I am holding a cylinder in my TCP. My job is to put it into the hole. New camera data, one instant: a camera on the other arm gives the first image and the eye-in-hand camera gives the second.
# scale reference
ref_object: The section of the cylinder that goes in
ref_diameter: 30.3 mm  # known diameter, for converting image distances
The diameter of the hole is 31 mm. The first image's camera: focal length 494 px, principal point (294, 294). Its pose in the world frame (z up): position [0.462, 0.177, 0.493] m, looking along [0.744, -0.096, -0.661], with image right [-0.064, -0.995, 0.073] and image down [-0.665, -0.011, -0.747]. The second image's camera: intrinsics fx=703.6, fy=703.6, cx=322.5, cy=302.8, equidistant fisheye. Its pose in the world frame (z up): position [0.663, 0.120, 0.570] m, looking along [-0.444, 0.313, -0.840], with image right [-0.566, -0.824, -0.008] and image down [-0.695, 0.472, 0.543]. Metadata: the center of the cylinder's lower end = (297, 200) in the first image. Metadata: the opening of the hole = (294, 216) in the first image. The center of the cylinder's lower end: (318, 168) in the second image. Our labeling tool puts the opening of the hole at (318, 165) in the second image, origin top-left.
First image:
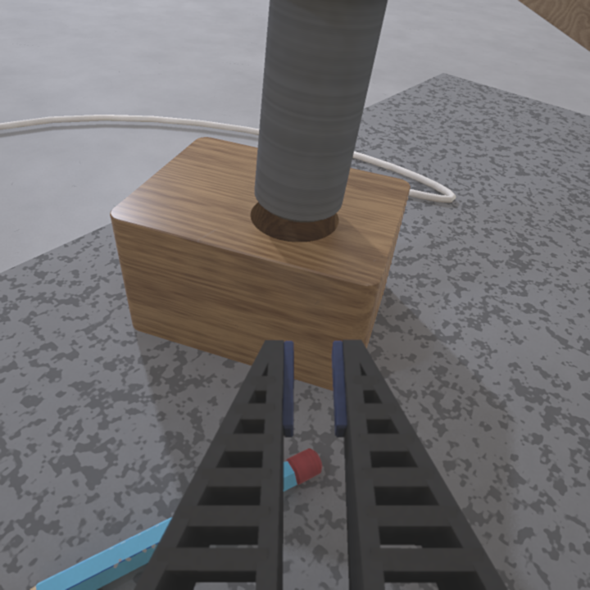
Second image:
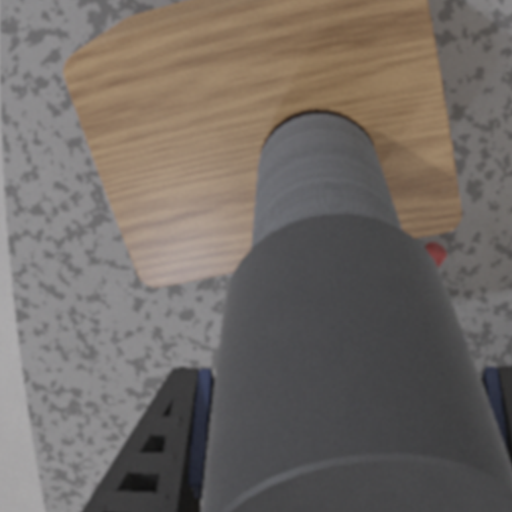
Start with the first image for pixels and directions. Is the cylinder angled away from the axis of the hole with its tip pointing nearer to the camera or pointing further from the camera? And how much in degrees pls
further, 1°
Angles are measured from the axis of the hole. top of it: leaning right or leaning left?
right
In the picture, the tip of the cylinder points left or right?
left
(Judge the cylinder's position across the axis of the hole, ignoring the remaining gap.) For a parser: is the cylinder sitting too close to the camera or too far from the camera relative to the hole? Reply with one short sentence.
It is too far from the camera.
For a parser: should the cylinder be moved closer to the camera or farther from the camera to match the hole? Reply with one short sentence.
It should be moved closer to the camera.
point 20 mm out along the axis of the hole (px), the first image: (299, 163)
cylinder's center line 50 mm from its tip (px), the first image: (321, 44)
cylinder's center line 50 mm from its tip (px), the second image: (330, 266)
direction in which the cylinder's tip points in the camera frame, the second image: [-0.05, -0.54, 0.84]
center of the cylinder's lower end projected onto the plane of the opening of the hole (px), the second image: (318, 160)
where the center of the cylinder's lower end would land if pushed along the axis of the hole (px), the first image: (296, 214)
